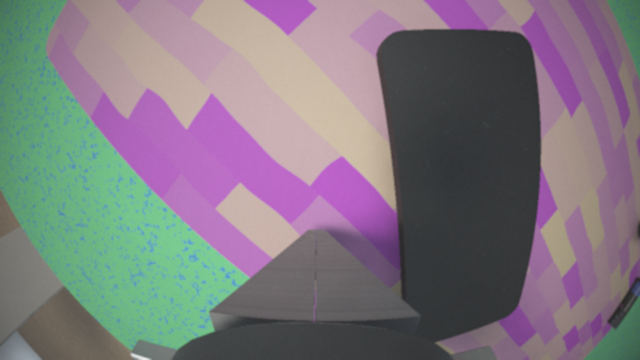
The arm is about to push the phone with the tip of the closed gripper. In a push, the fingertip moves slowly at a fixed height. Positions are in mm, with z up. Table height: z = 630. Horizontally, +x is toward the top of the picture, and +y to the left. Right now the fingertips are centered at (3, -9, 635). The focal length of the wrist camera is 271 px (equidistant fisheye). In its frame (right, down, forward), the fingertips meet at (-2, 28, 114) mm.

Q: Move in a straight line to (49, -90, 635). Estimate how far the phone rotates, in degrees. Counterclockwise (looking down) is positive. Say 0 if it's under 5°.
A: -34
